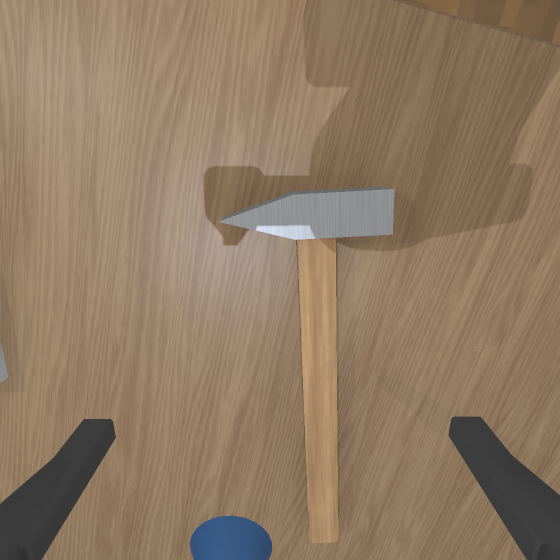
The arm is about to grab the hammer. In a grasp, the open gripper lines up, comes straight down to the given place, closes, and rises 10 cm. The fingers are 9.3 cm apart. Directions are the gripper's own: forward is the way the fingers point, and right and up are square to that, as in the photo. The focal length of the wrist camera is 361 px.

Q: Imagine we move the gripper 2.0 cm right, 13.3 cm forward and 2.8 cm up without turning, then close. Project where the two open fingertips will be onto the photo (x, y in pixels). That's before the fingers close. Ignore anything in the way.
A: (236, 239) and (389, 238)

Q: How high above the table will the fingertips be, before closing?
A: 1.2 cm

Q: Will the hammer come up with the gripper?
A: Yes

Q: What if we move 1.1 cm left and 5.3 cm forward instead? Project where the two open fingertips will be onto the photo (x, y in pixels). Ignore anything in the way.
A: (143, 341) and (365, 339)

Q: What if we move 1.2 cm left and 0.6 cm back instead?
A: (61, 443) and (413, 441)

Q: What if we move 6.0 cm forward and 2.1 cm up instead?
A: (169, 288) and (391, 286)

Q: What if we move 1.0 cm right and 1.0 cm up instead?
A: (147, 396) and (492, 393)
